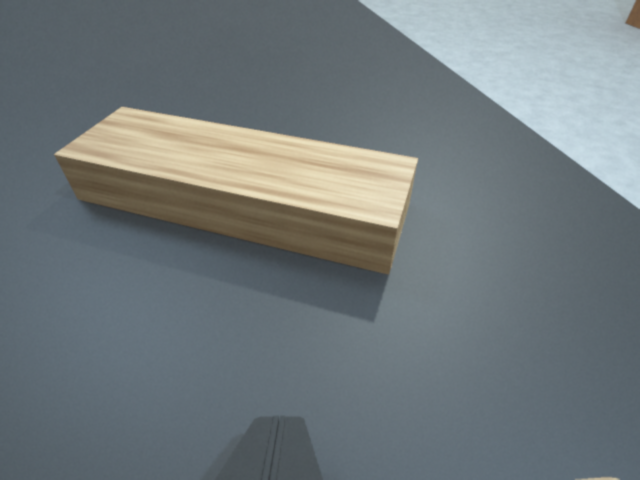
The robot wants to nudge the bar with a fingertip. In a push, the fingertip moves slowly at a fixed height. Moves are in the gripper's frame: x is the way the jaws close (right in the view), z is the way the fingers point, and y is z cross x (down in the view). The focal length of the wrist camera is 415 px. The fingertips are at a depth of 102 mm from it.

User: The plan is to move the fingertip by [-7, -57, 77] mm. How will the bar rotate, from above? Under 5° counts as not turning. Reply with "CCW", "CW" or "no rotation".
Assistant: CCW
